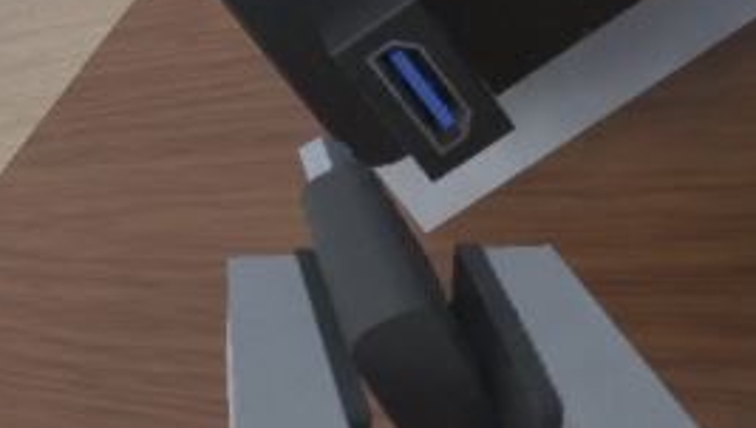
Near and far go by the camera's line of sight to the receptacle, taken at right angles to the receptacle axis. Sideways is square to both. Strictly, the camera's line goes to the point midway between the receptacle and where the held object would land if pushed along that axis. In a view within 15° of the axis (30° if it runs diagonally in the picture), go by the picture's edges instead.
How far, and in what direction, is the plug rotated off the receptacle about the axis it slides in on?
6.1 degrees clockwise
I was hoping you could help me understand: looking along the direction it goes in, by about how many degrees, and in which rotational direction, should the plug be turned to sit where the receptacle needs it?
6.1° counterclockwise
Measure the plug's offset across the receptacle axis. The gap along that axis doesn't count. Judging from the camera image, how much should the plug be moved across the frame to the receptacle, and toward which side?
11.9 mm toward the right
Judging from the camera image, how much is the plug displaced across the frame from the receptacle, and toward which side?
11.9 mm toward the left
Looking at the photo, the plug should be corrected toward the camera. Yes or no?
Yes
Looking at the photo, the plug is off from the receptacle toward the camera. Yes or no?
No
